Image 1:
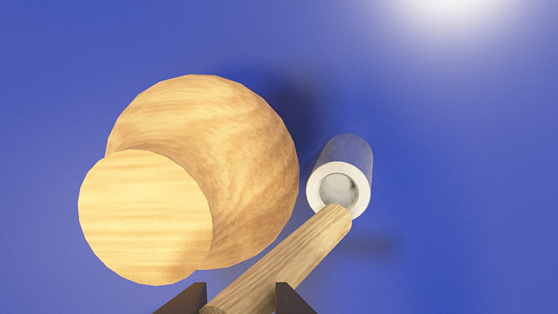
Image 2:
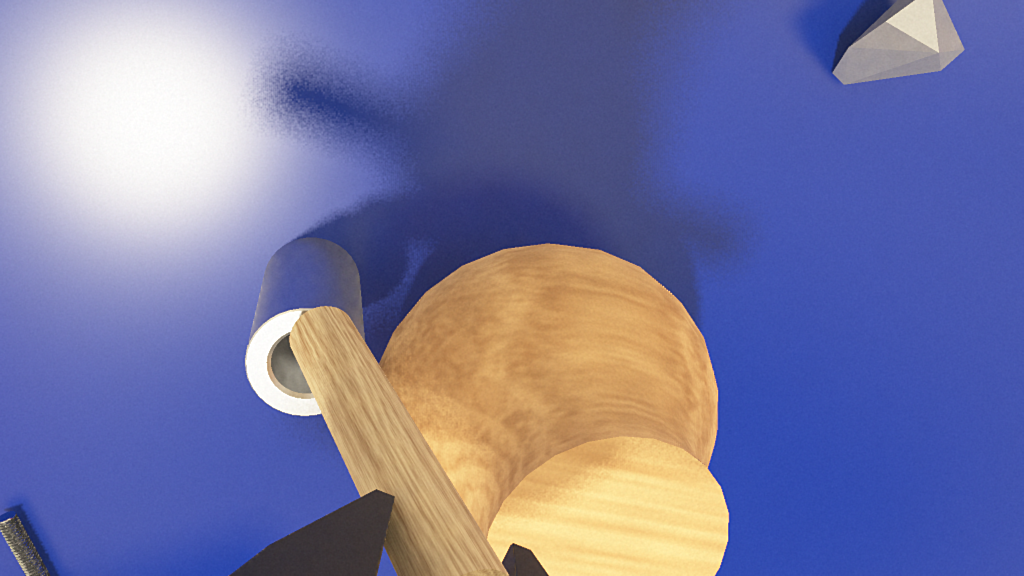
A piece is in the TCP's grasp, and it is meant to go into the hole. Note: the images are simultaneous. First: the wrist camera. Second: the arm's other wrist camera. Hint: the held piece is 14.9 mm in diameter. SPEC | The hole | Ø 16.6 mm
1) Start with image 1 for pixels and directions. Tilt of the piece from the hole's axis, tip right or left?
Right

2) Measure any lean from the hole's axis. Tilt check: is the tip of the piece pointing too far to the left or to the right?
right

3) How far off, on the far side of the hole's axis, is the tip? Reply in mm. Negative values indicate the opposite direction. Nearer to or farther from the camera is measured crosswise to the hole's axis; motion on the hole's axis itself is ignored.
10

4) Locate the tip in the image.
(335, 220)

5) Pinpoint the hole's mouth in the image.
(337, 192)

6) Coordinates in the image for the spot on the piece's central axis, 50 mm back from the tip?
(281, 270)

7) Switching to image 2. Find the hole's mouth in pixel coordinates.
(306, 364)

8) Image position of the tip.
(322, 335)

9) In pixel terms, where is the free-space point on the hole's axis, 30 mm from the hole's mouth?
(302, 425)

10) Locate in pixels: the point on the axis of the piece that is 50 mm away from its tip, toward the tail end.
(390, 461)

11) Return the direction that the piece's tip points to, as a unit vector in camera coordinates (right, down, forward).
[-0.43, -0.42, 0.80]

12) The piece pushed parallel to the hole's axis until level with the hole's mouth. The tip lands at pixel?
(322, 326)

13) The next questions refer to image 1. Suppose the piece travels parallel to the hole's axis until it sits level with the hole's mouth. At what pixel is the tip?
(336, 215)

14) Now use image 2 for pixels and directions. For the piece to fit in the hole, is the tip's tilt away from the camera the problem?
No

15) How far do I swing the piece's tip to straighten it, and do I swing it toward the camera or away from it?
5°, away from the camera
